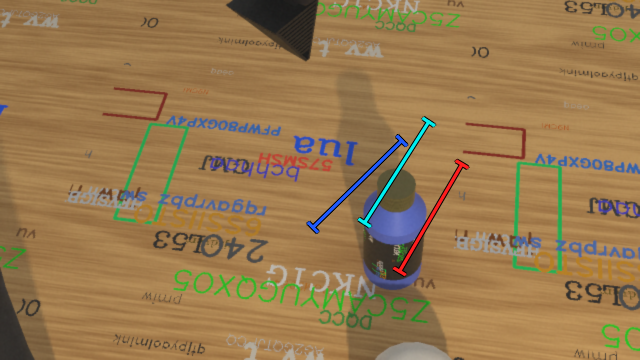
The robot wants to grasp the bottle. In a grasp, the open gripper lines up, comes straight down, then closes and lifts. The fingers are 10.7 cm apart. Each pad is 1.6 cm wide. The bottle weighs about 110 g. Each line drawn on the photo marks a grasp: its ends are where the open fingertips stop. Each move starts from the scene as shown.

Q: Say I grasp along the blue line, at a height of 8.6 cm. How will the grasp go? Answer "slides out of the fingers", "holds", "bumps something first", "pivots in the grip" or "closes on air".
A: closes on air

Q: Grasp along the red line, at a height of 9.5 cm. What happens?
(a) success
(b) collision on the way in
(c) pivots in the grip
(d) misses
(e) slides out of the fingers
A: d
